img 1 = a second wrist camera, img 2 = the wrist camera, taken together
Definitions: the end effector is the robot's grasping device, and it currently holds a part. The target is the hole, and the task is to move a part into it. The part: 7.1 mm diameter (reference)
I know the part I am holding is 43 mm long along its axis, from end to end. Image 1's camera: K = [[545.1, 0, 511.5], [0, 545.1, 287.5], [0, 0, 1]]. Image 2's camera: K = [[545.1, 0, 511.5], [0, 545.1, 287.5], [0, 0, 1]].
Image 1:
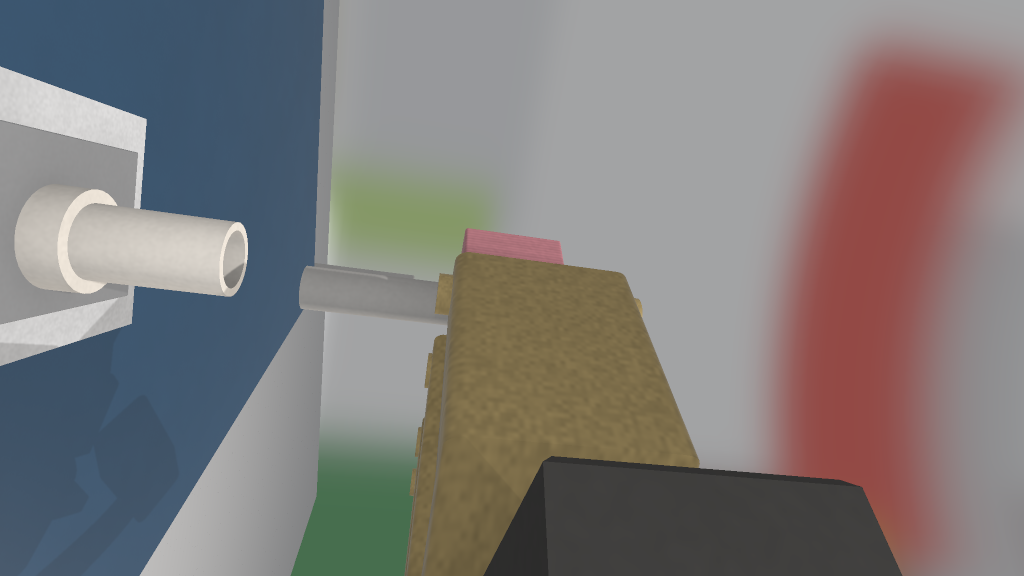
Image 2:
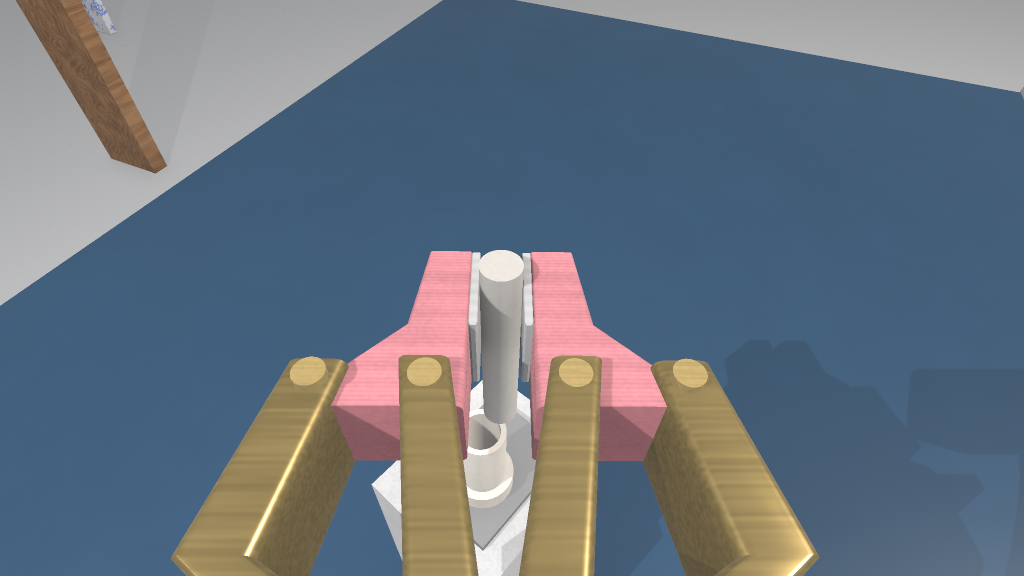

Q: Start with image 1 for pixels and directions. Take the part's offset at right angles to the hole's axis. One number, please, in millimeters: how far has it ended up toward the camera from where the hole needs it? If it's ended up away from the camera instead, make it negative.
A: -3 mm
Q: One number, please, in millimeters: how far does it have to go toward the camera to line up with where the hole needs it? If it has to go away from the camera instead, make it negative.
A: +3 mm
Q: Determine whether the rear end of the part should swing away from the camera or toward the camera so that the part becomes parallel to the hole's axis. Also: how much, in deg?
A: 0°
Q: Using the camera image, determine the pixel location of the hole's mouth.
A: (234, 259)
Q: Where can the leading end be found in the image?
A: (304, 287)
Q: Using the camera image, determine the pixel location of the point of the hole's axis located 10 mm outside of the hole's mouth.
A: (301, 267)
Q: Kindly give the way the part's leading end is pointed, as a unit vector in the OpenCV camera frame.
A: [-0.98, -0.12, -0.14]
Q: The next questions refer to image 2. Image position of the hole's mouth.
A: (481, 431)
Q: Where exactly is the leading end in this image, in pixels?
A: (500, 409)
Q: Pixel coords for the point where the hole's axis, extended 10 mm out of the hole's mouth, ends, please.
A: (480, 408)
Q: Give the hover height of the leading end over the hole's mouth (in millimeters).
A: 10 mm
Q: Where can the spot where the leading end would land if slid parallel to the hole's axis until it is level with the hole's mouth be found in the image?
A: (499, 432)
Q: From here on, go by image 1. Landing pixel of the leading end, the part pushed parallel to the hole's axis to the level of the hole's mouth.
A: (238, 279)
